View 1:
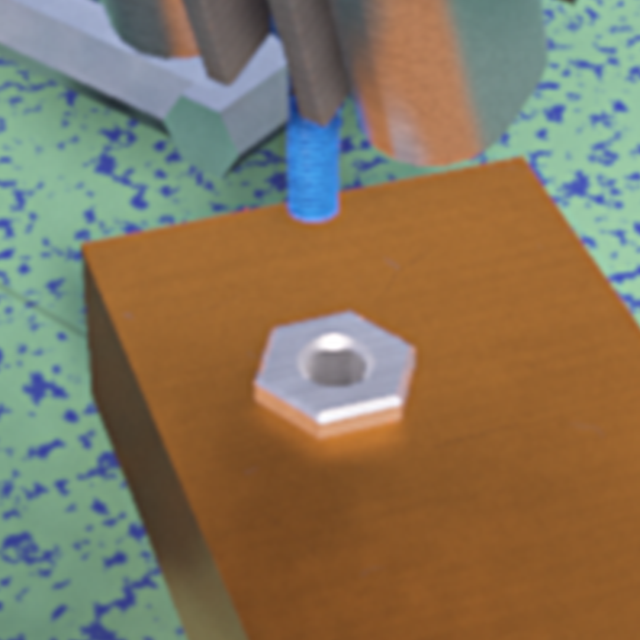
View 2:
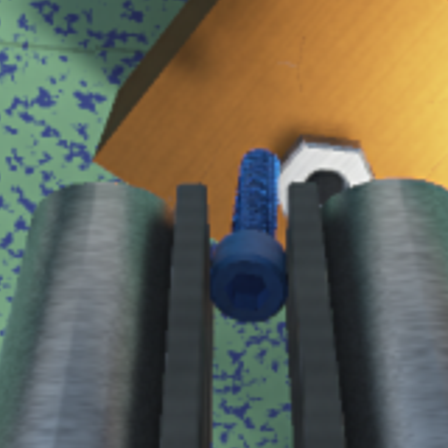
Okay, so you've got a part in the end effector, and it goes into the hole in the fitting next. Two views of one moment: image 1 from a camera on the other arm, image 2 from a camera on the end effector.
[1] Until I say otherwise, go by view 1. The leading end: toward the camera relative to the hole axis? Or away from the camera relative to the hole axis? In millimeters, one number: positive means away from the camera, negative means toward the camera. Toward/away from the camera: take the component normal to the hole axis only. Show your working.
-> View 1: leading end at [313, 208], hole at [335, 361]
View 2: leading end at [260, 165], hole at [324, 190]
Let g be the gap along the axis, d the offset away from view 1's camera, and s the offset to the right in view 1
s ≈ -1.9 mm
In view 1 it looks 11.9 mm out along the axis: 0.75 g + 0.67 d + 0.01 s = 11.9
In view 2 it looks -3.1 mm out along the axis: 0.57 g - 0.74 d - 0.34 s = -3.1
Solving: g = 6.7 mm, d = 10.3 mm
Answer: 10.3
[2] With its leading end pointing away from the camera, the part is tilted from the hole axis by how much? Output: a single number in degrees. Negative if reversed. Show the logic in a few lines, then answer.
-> Leading end at [313, 208]
10 mm back along its center line: [313, 97]
If it were straight, that would be at [314, 103]
The difference has a component of 7.0 px away from the camera
At about 7.67 px/mm, that's 7.0 / 7.67 = 0.9 mm
Its rear end leans asin(0.9 / 10) = 5° that way, so its leading end points toward the camera
Answer: -5
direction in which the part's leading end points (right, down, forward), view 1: [-0.03, 0.84, 0.55]
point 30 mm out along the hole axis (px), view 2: [360, 432]
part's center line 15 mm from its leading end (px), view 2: [250, 257]
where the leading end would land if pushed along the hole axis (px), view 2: [259, 130]
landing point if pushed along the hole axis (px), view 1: [312, 275]
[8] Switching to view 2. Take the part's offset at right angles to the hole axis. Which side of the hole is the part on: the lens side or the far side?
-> the lens side
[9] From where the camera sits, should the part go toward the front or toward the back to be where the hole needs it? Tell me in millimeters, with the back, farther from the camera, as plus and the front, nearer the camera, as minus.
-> +8.1 mm
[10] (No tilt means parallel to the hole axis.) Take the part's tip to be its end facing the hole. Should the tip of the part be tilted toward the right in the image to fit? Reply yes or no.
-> no
